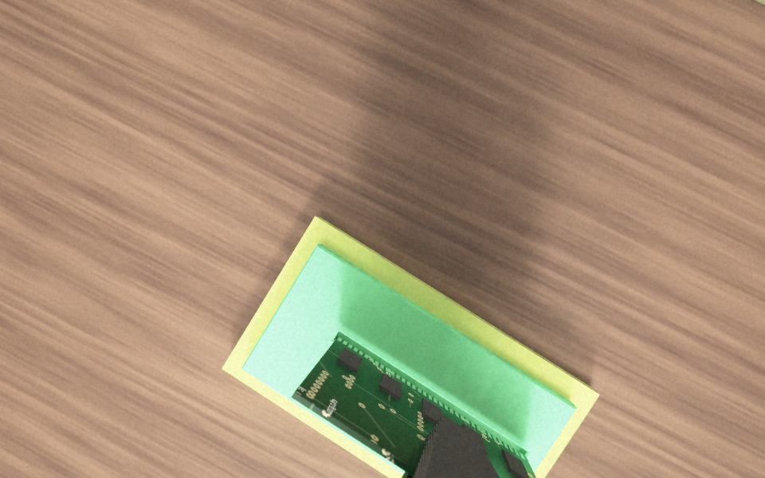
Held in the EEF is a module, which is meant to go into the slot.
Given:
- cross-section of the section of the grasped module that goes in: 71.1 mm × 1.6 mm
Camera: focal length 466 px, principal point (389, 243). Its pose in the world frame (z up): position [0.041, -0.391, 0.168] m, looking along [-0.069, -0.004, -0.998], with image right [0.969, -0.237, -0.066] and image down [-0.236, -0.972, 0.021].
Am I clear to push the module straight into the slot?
Yes. It's lined up and straight, so slide it straight in.
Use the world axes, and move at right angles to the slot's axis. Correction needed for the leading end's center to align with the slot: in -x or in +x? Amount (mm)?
-x, 0.2 mm
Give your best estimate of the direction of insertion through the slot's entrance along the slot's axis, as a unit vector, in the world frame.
[0.00, 0.00, -1.00]
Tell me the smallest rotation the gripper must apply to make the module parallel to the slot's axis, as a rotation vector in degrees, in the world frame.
[0, 0, 0]
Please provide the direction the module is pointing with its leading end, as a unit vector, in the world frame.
[0.00, 0.00, -1.00]
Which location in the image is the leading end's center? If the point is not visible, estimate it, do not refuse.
(429, 397)
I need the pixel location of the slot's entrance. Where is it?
(429, 395)
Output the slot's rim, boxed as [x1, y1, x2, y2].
[333, 331, 527, 461]
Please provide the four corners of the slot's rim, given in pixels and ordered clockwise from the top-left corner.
(338, 331), (527, 452), (522, 461), (333, 339)
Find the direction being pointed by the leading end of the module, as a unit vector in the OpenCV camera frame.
[0.07, -0.02, 1.00]
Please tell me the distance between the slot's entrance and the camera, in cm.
16.1 cm
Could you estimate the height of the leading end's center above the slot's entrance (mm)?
2.7 mm
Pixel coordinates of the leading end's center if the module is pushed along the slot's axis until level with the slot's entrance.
(429, 394)
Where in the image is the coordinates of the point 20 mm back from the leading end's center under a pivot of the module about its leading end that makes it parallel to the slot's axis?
(431, 422)
